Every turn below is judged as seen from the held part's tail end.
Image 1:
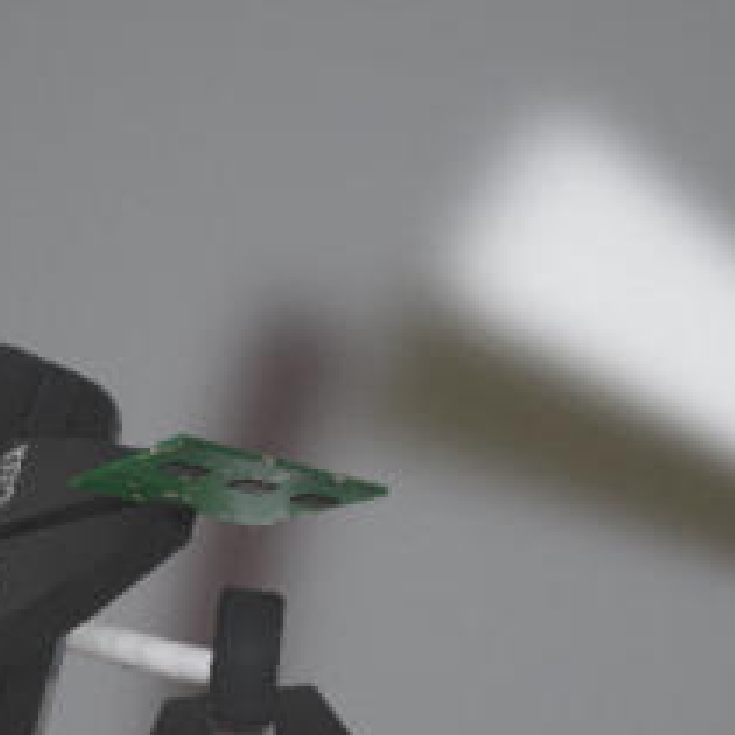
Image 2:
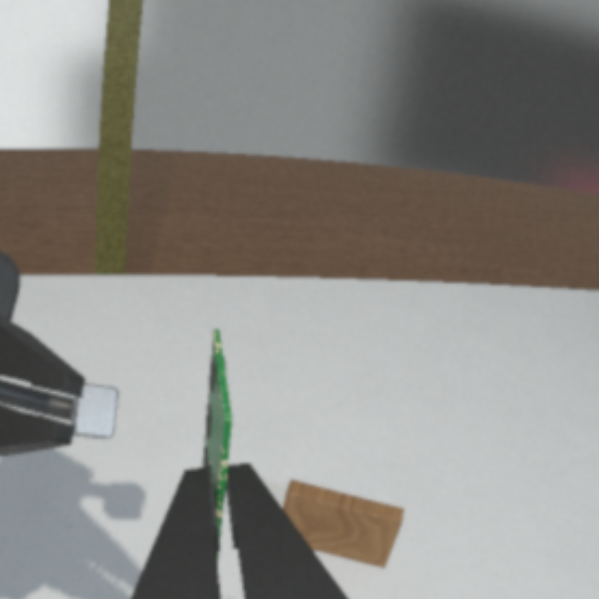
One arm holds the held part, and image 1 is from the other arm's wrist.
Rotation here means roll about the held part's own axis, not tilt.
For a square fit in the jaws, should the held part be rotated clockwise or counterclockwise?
Counterclockwise

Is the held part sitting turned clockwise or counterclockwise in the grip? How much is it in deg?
9° clockwise

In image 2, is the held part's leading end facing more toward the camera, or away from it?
Away
